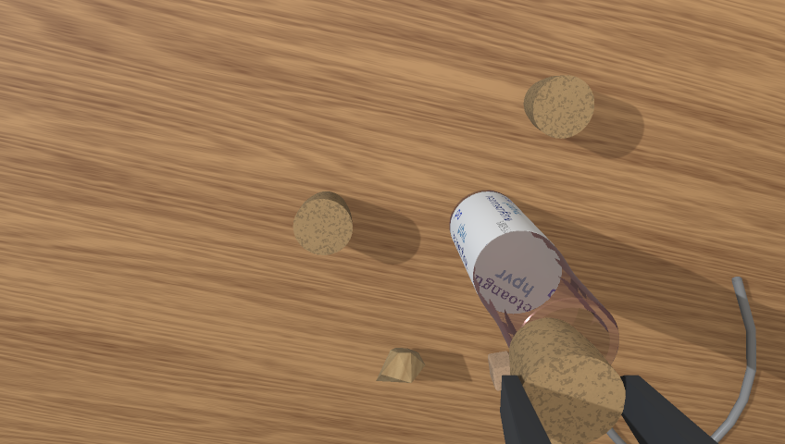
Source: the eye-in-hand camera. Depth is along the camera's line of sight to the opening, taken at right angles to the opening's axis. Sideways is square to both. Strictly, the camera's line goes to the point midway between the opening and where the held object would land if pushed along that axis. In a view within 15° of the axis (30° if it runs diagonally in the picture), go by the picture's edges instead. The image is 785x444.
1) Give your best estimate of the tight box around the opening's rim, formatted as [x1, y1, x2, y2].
[524, 308, 609, 383]
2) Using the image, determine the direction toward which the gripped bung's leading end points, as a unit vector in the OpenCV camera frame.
[0.01, -0.30, 0.95]
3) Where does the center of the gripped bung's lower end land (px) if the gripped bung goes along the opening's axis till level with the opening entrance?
(543, 347)
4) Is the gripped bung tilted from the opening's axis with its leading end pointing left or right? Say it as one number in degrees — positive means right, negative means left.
2.5
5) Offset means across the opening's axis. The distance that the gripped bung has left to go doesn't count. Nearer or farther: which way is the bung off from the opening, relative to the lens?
Nearer
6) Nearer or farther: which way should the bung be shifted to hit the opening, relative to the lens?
Farther
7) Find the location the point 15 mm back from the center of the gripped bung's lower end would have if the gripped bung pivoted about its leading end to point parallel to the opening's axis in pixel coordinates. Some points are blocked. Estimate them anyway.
(561, 376)
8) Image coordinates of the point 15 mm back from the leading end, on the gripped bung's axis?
(558, 376)
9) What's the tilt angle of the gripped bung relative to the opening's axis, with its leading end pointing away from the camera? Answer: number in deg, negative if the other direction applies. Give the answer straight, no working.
1.7
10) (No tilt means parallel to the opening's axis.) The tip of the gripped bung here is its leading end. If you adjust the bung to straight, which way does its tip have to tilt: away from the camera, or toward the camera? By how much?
Toward the camera, 1.7 degrees
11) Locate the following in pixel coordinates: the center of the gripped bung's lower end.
(545, 350)
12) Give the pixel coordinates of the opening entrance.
(567, 346)
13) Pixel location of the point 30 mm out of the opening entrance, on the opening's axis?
(605, 403)
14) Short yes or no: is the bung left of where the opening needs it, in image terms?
Yes
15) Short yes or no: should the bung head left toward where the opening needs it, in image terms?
No
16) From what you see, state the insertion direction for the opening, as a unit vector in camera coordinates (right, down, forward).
[-0.05, -0.30, 0.95]
